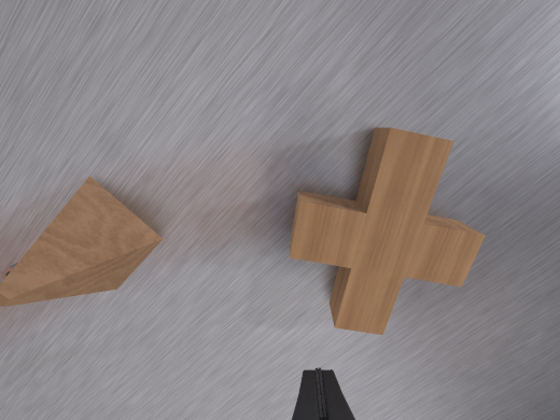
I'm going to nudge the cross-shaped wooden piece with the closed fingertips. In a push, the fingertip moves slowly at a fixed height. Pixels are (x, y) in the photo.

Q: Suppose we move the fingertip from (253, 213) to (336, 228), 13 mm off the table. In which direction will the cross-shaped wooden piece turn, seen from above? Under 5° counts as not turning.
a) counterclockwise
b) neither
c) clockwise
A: b
